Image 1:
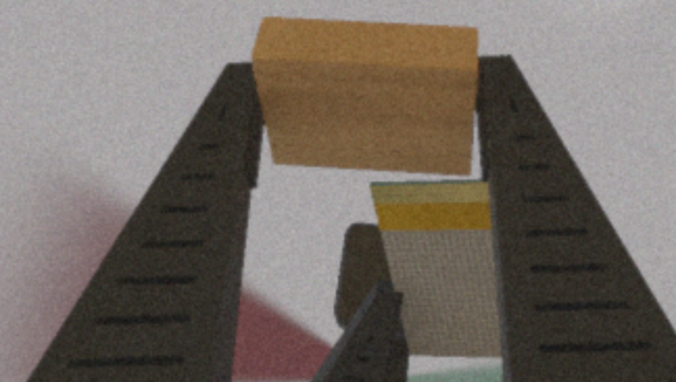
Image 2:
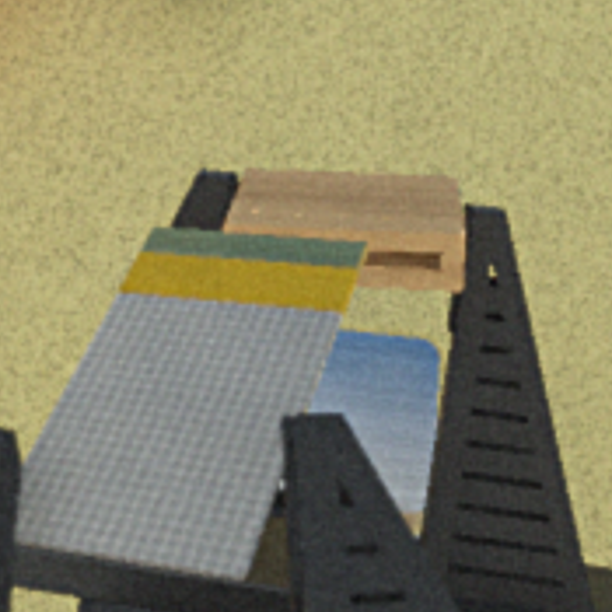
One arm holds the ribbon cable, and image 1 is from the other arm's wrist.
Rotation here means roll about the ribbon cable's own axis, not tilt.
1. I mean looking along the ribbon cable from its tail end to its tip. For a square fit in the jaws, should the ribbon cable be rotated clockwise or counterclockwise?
clockwise
